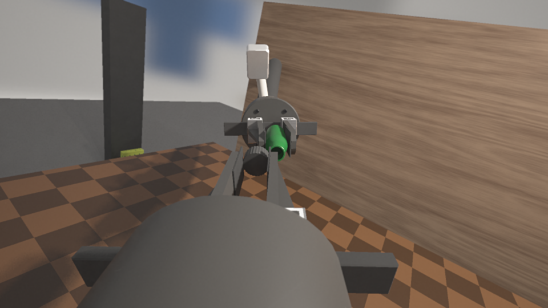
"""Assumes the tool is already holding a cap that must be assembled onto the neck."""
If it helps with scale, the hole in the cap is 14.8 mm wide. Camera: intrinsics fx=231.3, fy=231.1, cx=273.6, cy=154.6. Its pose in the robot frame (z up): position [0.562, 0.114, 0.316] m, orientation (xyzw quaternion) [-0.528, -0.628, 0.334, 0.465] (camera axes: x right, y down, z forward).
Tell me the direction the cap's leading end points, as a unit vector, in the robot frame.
[-0.99, -0.02, 0.11]
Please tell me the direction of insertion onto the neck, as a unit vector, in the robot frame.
[-1.00, 0.00, -0.08]
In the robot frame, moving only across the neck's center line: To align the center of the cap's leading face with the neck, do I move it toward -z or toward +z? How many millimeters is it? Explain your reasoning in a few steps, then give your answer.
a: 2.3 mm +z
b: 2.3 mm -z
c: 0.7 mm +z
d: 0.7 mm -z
Move to the right ≈ 14.4 mm, along [-0.01, 0.99, 0.15]
Move away from the viewer ≈ -0.1 mm, along [0.08, 0.15, -0.98]
z: 14.4 × 0.15 + -0.1 × -0.98 = 2.3 mm
Answer: a
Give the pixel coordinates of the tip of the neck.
x=276, y=153
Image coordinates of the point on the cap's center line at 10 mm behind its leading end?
x=256, y=164
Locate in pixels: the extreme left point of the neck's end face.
x=268, y=153
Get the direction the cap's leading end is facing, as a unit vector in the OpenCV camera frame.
[0.02, -0.45, 0.89]
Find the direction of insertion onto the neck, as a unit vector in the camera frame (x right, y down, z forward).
[-0.01, -0.28, 0.96]
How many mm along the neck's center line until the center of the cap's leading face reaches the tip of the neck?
Unclear at this size: roughly 3 to 23 mm. A closer look would settle it.
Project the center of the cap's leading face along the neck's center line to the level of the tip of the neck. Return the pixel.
x=258, y=152
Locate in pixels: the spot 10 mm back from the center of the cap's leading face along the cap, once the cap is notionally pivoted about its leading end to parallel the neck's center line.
x=256, y=161
